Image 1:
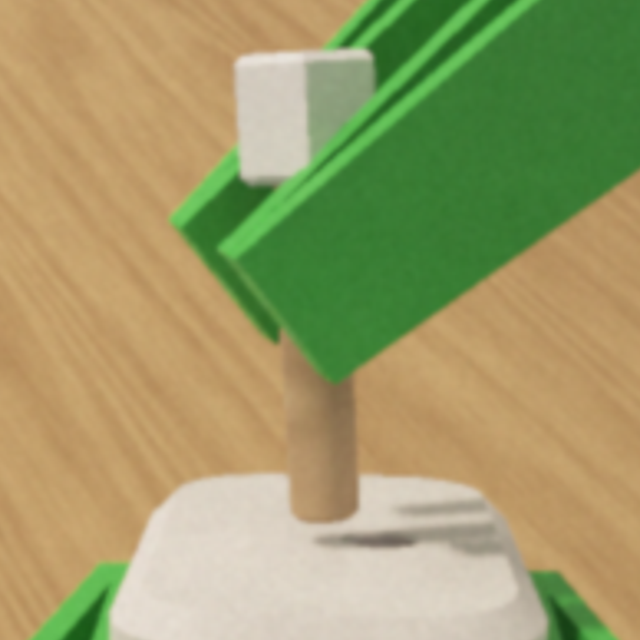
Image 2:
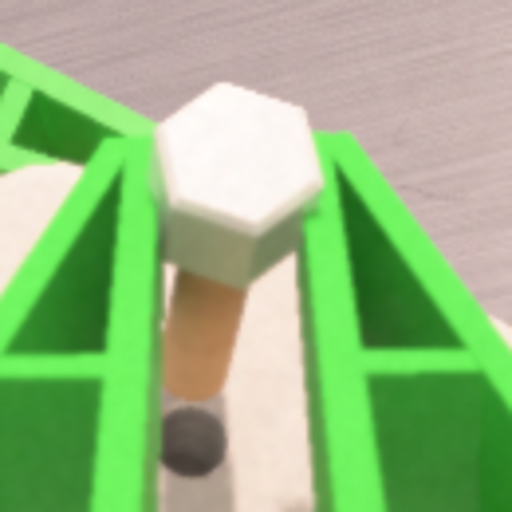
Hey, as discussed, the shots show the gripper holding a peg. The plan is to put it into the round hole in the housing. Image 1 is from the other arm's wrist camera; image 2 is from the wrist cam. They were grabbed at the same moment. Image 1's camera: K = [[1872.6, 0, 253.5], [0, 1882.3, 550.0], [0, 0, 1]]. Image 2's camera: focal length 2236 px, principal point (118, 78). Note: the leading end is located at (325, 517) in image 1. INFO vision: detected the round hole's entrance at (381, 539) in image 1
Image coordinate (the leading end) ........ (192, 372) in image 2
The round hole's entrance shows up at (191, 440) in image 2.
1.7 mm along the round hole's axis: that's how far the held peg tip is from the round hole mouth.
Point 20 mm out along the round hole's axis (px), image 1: (389, 220)
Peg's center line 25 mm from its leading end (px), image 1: (306, 109)
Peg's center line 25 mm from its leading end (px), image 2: (233, 182)
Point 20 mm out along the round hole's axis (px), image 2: (217, 323)
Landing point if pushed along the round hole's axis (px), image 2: (190, 381)
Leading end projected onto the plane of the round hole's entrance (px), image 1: (324, 543)

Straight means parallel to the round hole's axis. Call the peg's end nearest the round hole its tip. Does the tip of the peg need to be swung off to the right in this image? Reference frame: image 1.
No.

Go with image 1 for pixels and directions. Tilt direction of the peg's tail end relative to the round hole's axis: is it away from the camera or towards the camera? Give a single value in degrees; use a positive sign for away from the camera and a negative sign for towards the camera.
0

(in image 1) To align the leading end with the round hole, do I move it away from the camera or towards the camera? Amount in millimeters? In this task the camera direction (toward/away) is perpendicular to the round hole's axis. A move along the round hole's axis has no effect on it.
Away, 1.4 mm

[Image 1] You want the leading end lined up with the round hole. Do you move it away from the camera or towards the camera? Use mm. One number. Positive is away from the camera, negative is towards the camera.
+1.4
